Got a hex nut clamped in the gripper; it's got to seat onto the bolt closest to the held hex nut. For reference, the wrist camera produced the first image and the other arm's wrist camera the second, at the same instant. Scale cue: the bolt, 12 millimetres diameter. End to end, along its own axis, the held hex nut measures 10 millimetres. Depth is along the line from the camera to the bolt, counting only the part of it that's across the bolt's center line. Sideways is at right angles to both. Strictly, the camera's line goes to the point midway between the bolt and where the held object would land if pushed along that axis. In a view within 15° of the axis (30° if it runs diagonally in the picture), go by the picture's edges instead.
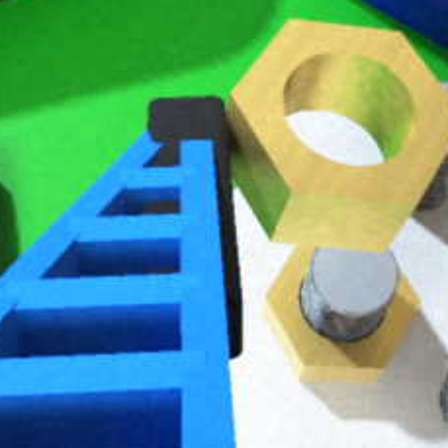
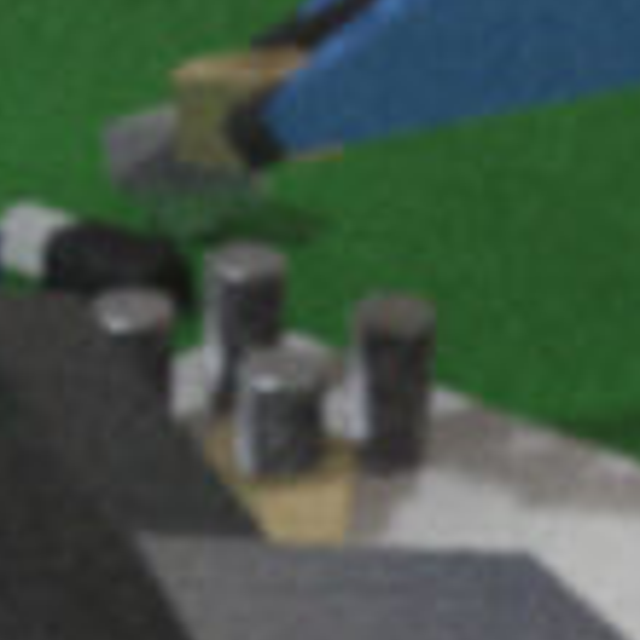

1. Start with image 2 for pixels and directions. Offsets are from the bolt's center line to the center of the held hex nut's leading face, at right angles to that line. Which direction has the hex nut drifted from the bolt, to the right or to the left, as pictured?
It has drifted to the left.
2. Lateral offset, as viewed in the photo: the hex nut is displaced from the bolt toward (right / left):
Left
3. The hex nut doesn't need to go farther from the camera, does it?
Yes, it does.
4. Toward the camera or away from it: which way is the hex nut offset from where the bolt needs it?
Toward
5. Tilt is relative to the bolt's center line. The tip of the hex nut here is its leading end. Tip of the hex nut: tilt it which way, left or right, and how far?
6° to the left
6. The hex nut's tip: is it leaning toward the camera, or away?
toward
